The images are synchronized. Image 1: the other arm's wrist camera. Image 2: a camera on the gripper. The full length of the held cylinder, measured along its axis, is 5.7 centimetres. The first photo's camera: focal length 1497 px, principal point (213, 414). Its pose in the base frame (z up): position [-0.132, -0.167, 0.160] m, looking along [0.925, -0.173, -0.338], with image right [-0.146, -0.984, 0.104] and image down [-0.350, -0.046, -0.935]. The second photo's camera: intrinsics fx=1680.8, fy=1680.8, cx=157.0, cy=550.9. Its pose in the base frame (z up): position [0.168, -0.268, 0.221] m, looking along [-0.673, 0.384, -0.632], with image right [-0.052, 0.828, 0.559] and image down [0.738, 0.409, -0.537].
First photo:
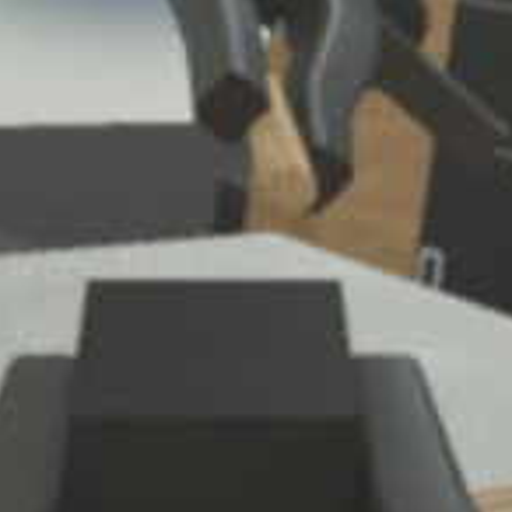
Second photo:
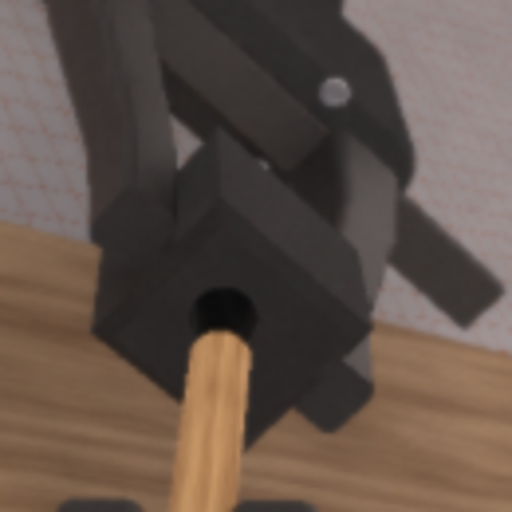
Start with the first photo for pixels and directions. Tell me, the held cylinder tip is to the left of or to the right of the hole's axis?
Right
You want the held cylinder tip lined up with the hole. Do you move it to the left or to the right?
Left
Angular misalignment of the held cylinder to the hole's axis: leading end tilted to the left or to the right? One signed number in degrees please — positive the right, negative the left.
2.8
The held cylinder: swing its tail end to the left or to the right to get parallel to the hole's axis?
Right
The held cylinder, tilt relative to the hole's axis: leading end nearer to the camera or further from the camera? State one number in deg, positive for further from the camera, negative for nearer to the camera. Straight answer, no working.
-8.9
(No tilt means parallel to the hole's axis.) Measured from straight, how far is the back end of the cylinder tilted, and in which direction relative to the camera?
8.9°, away from the camera
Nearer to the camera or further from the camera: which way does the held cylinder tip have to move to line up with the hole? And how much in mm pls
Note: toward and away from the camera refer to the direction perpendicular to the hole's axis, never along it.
Further, 5.6 mm
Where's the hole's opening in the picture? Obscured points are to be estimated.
(239, 357)
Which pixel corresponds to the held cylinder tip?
(291, 192)
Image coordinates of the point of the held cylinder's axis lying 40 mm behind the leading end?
(267, 115)
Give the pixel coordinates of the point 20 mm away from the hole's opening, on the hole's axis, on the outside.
(236, 268)
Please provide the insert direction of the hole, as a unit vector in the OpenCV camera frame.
[0.00, 0.55, -0.84]
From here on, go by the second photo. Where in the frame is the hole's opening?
(223, 318)
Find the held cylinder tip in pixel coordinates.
(220, 353)
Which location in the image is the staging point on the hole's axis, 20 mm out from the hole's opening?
(225, 396)
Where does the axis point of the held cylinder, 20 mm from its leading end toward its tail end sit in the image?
(206, 474)
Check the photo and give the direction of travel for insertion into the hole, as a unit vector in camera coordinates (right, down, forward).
[0.02, -0.54, 0.84]
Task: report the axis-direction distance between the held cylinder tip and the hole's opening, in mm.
27.5 mm
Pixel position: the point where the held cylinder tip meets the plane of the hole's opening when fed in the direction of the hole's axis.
(218, 248)
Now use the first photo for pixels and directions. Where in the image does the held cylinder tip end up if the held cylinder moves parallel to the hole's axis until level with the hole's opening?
(303, 306)
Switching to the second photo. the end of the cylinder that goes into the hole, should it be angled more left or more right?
left
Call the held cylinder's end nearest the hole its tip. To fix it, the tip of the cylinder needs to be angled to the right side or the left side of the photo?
It needs to be angled to the left side.
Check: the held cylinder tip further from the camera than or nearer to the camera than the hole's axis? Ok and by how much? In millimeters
Nearer, 8.9 mm
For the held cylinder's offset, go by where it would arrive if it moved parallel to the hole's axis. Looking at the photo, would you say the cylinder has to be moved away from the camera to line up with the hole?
Yes
